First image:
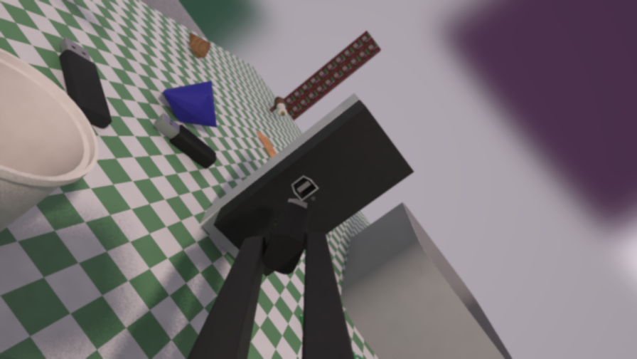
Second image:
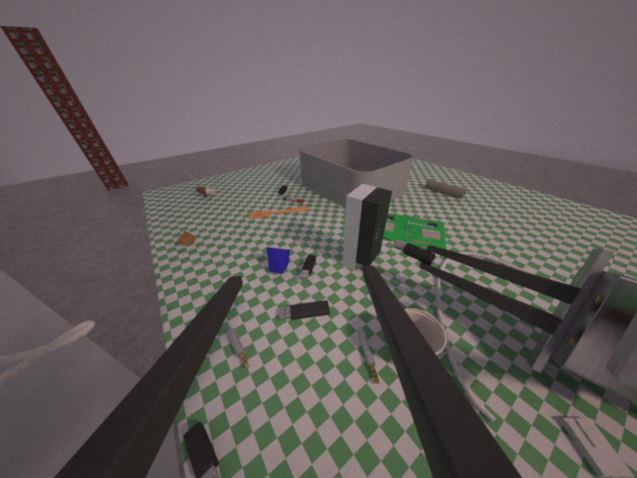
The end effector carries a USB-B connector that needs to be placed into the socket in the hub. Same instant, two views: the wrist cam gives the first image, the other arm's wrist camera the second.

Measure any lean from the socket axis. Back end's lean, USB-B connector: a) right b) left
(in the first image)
b
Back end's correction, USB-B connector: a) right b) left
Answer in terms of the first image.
a
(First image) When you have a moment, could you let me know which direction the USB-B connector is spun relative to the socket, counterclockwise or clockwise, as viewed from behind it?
Counterclockwise
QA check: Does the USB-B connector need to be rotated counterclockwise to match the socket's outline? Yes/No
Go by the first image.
No
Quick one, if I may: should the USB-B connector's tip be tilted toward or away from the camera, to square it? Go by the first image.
Toward
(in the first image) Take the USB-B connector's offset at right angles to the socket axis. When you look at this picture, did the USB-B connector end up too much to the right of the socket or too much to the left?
left
